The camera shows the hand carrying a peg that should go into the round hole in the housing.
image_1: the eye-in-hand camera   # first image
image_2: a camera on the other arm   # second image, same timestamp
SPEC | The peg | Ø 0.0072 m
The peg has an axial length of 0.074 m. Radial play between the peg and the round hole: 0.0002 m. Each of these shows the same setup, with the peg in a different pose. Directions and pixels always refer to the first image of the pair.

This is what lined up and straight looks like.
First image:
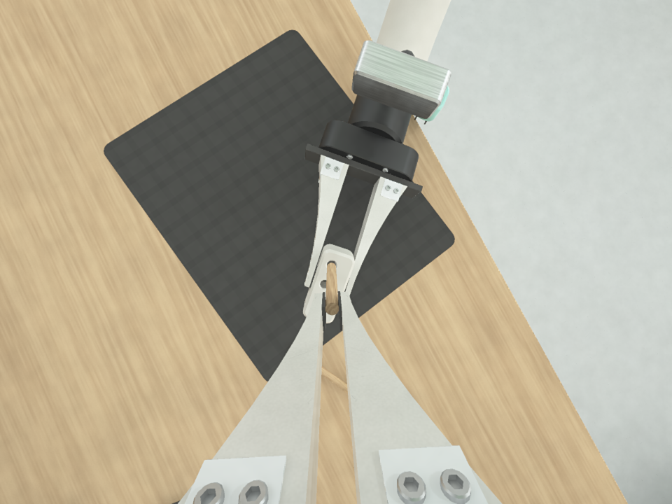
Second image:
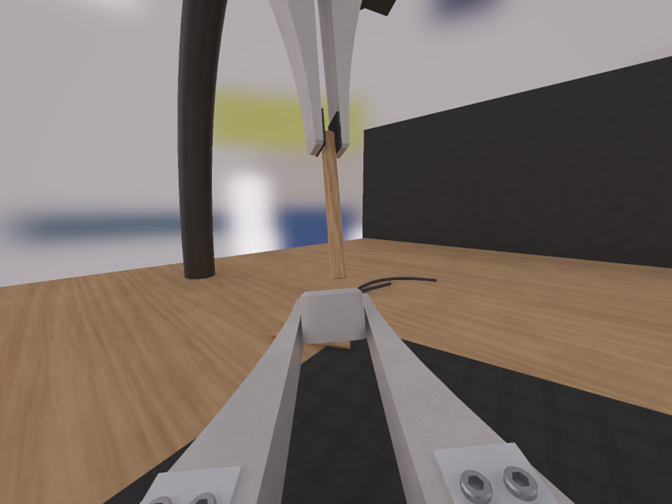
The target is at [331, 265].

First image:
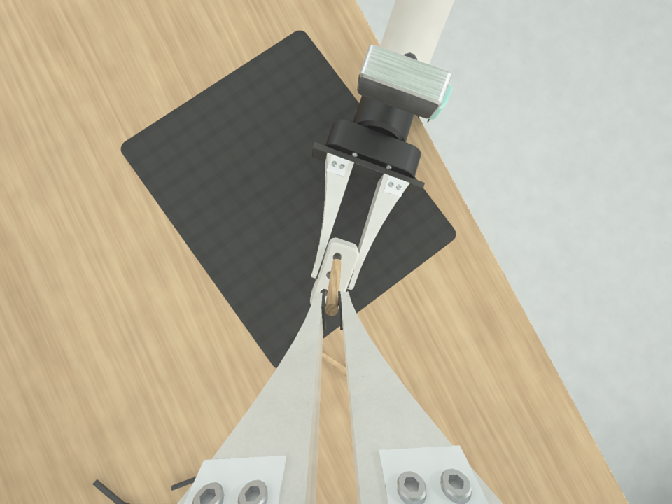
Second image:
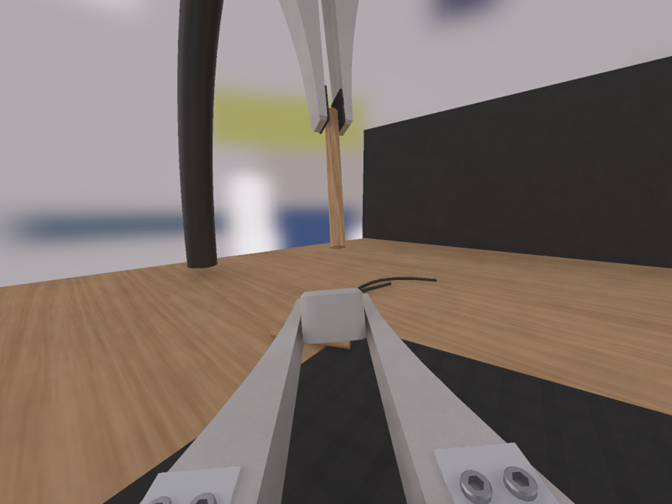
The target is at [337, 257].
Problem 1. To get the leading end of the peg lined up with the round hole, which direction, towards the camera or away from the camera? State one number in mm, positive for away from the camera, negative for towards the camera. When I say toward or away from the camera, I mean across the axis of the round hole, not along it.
1
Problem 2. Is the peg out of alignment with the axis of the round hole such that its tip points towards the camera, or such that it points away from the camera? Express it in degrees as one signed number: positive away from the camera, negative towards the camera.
-2.2
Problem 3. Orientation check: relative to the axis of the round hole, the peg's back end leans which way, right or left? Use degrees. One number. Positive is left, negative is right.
2.6
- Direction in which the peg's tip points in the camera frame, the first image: [0.04, -0.30, 0.95]

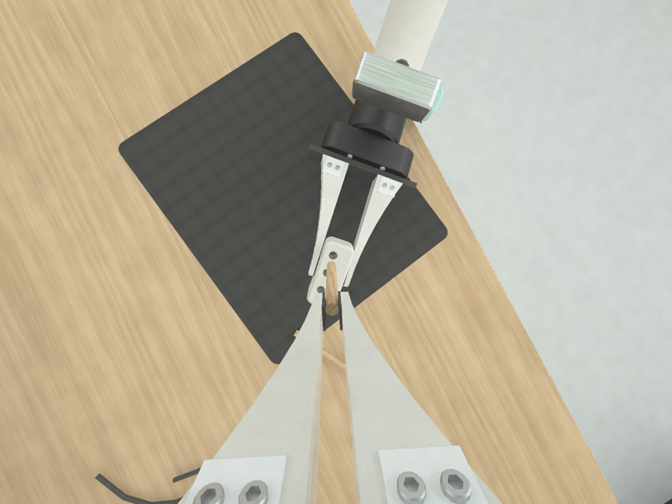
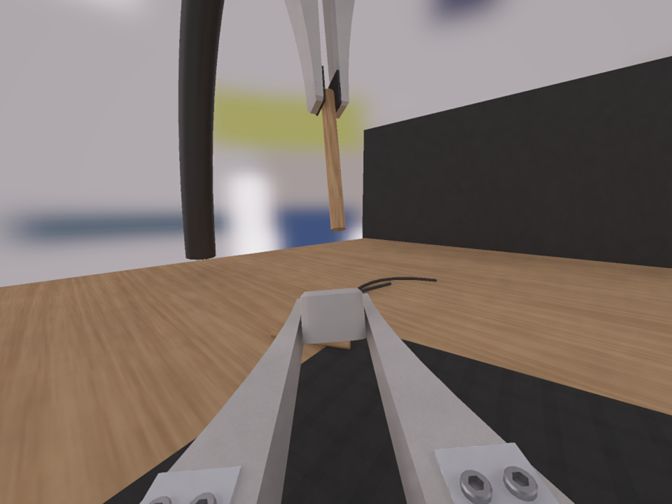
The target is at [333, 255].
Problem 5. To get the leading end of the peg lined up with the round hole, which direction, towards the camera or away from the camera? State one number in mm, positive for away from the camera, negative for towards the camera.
1
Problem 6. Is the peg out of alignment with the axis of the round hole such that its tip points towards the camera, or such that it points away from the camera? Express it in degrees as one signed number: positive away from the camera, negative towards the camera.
0.0
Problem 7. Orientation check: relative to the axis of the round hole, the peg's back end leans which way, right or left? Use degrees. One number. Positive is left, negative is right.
0.0
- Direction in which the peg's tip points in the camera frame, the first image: [-0.02, -0.27, 0.96]

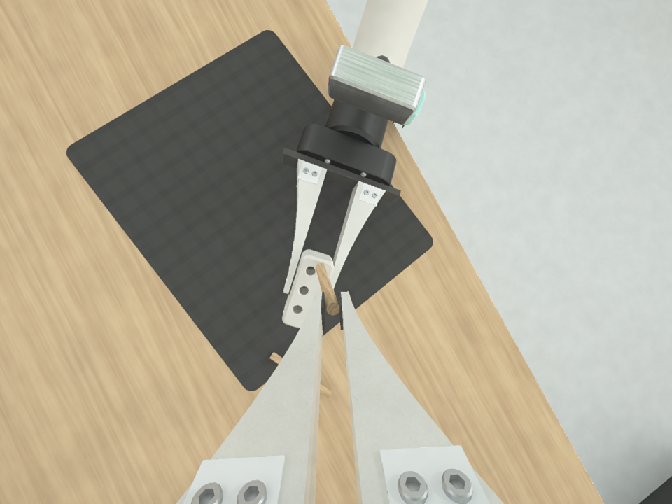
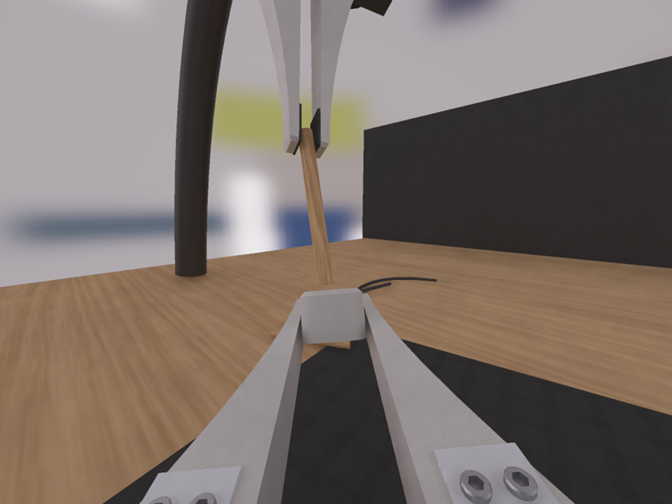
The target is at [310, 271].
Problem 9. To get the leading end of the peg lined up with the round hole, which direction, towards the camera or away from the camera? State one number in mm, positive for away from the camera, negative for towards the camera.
4
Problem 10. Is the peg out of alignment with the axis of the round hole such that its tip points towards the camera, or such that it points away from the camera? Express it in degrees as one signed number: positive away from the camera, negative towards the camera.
-0.1
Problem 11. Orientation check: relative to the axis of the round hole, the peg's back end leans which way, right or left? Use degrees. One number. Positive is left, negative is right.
-3.8
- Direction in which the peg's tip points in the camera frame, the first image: [-0.15, -0.24, 0.96]
